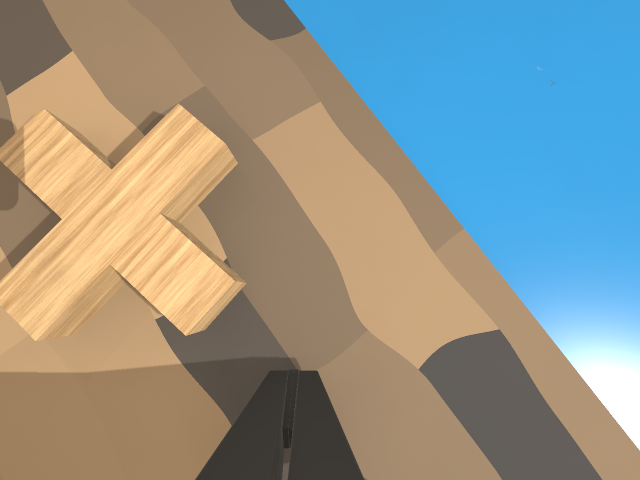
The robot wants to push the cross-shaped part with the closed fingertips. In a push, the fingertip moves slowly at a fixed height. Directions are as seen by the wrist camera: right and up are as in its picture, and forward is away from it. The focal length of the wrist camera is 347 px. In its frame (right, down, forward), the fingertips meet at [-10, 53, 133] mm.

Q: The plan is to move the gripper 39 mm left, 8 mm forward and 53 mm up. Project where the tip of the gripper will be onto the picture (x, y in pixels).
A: [200, 239]

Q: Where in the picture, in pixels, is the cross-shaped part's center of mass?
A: [125, 221]

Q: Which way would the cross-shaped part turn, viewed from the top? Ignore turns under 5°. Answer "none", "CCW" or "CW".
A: CCW
